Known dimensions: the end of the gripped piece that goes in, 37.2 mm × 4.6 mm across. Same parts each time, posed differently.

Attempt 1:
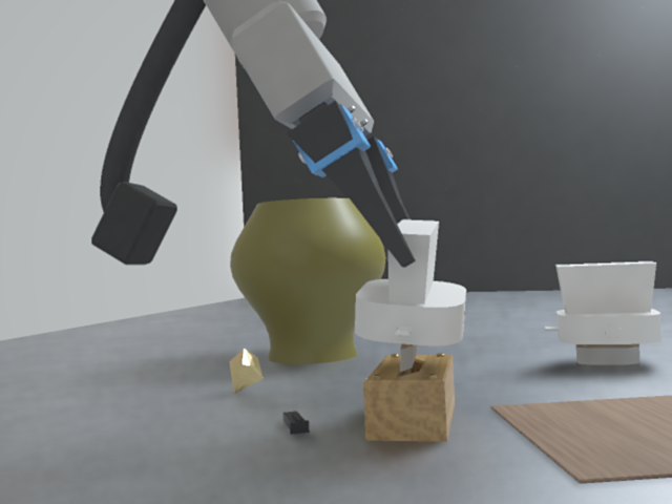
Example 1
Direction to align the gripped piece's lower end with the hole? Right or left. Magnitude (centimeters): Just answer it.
right, 0.13 cm
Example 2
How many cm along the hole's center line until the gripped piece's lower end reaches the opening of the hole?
0.21 cm

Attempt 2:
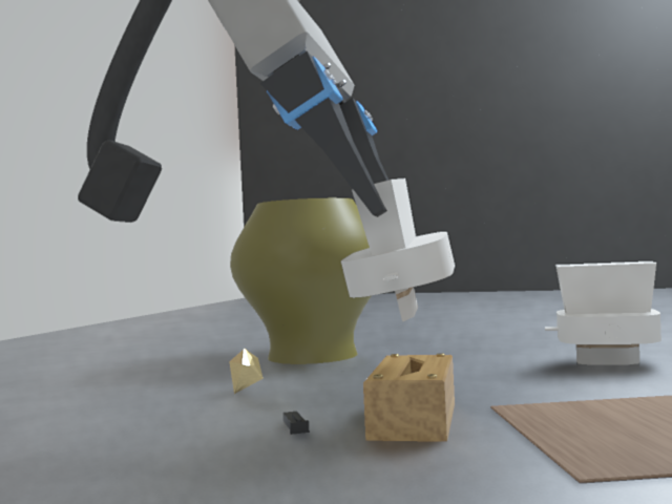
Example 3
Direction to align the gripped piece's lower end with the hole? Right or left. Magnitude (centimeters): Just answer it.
left, 0.06 cm
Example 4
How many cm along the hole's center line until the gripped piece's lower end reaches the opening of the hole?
2.35 cm

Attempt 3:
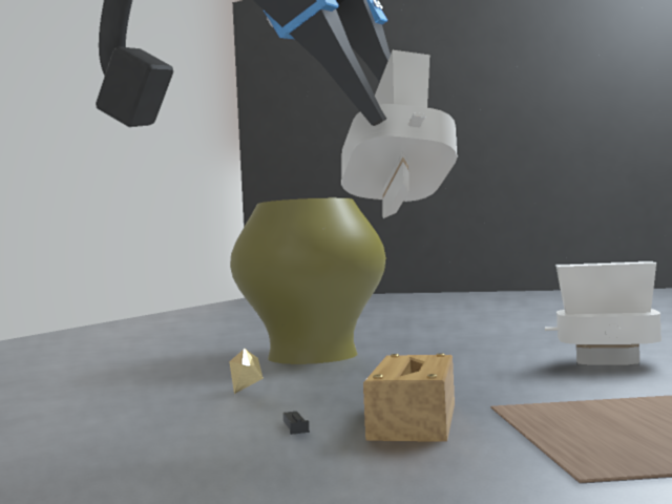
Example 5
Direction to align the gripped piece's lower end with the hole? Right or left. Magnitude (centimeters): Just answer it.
right, 0.34 cm
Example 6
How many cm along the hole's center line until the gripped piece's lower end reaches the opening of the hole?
7.53 cm

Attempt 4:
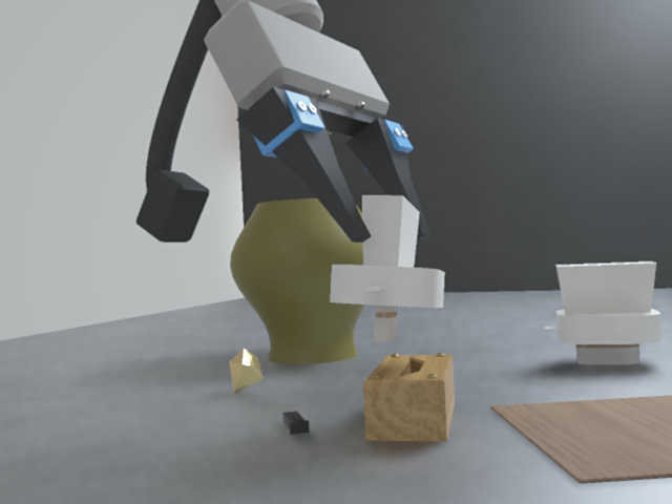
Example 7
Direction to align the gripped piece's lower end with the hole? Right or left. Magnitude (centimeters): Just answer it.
right, 1.13 cm
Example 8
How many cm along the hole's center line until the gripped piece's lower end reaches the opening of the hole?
1.27 cm

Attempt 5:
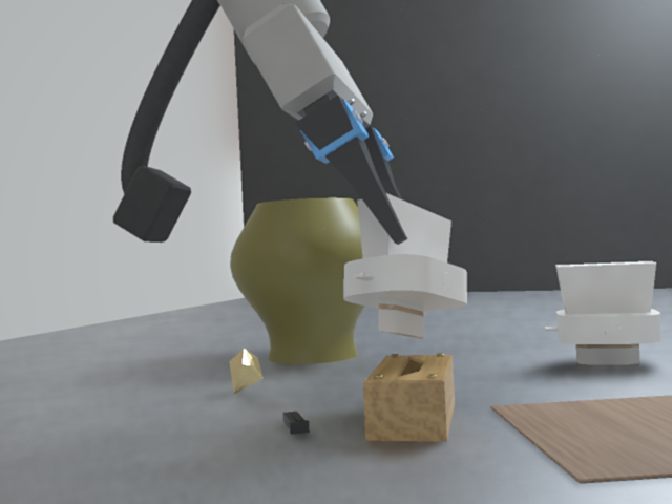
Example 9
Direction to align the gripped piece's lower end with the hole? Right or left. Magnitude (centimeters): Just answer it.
right, 0.25 cm
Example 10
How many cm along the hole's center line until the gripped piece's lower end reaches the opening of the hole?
1.22 cm

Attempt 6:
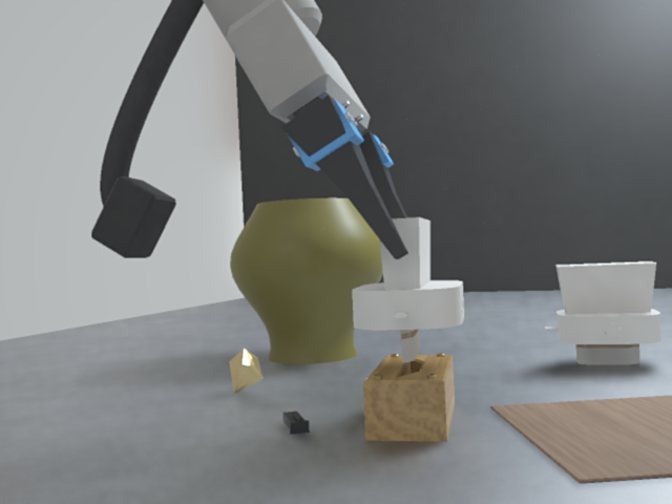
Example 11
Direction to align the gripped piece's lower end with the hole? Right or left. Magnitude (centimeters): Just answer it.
0.00 cm
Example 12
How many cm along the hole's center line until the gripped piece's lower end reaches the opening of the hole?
0.45 cm

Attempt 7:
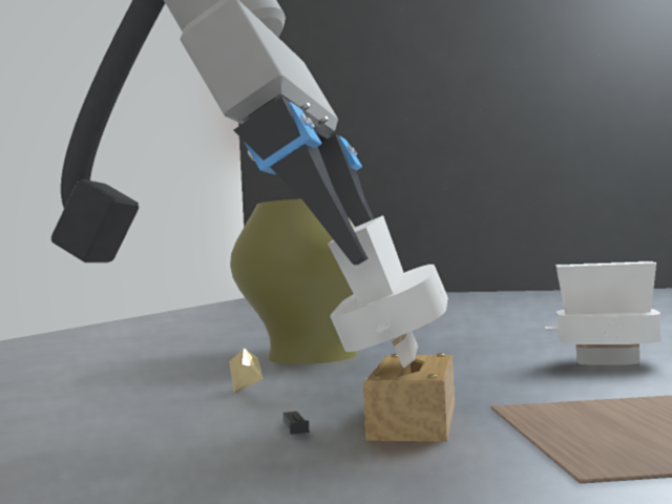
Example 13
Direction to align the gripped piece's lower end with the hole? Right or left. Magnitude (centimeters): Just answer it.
right, 0.02 cm
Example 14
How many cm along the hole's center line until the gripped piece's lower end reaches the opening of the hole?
0.57 cm

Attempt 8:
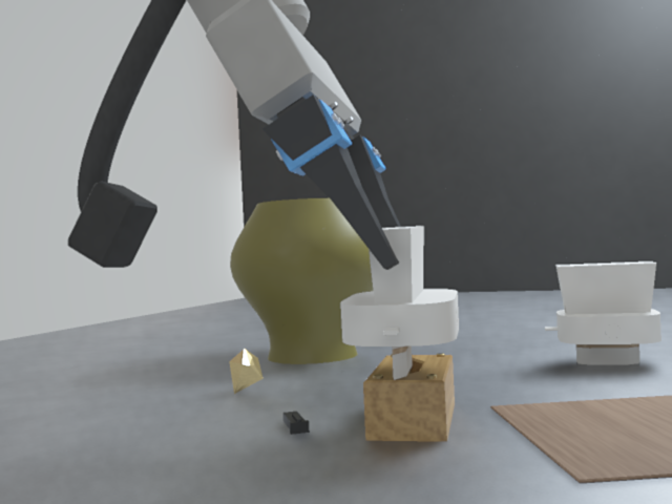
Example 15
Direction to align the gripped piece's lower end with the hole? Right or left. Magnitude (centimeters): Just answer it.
right, 0.38 cm
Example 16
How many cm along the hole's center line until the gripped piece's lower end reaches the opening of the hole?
0.09 cm
